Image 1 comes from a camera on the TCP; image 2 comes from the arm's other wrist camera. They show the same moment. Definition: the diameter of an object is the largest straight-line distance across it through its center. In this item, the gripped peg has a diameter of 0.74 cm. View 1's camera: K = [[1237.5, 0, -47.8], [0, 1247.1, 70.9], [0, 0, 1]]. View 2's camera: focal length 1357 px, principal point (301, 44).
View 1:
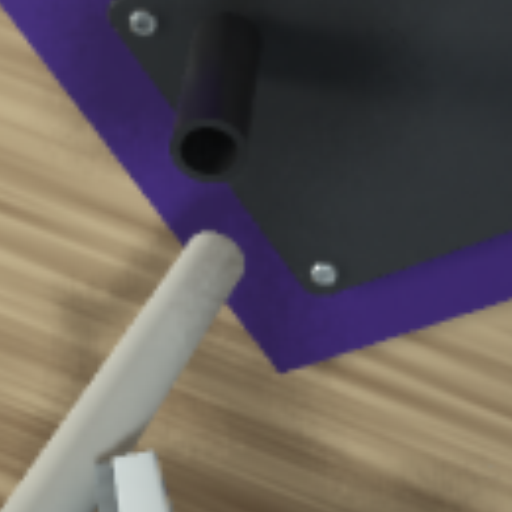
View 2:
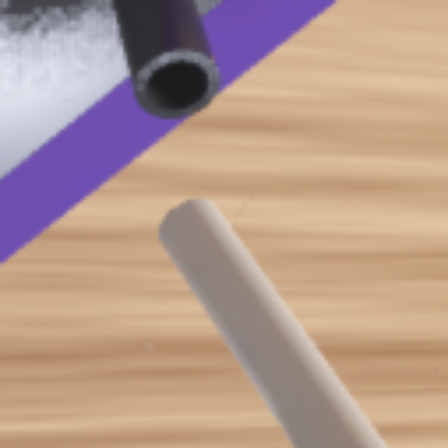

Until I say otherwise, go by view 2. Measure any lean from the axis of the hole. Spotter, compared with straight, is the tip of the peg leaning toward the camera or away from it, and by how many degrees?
Toward the camera, 5.1°

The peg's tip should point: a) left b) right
b

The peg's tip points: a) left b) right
a

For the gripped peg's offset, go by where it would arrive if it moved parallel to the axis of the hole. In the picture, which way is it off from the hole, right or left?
left

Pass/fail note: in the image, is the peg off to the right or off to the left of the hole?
Off to the left

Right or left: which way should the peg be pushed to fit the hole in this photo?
It should be pushed to the right.
